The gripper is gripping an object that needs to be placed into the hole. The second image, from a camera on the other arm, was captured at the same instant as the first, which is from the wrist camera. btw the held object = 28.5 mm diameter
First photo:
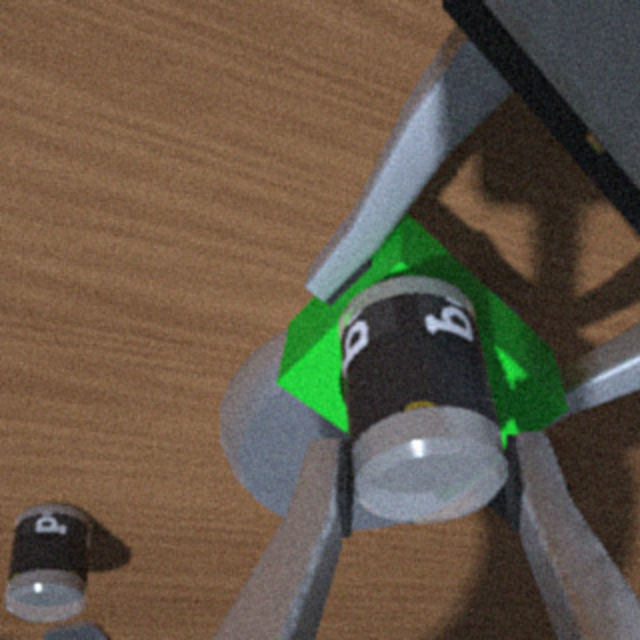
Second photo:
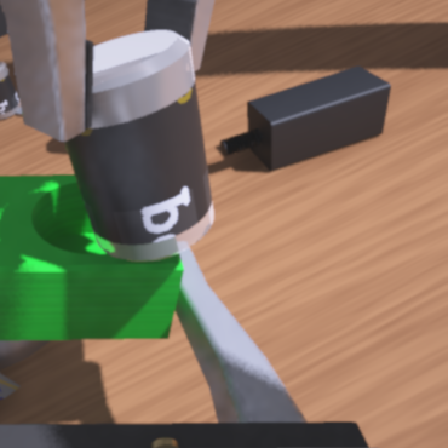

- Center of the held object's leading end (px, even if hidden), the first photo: [406, 320]
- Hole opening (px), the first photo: [409, 385]
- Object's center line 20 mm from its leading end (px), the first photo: [418, 395]
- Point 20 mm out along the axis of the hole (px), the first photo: [409, 439]
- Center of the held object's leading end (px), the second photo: [154, 229]
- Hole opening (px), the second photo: [90, 214]
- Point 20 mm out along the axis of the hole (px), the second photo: [91, 150]
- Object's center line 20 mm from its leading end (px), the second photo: [136, 156]
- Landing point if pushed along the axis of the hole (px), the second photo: [151, 250]
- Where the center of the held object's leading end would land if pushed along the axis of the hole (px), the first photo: [406, 304]
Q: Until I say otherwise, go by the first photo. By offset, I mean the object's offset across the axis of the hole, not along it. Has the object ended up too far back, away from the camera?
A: No
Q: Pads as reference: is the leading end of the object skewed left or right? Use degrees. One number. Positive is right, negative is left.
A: -6
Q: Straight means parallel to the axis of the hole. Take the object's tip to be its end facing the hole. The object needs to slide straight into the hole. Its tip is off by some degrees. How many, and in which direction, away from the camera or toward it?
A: 17 degrees, toward the camera.
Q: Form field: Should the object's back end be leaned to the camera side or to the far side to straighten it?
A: The back end should be leaned 17° to the camera side.
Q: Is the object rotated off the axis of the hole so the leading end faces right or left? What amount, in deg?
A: 7 degrees left
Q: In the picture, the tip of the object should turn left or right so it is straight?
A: right
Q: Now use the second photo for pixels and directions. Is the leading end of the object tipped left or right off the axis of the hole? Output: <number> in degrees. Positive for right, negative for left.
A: +17
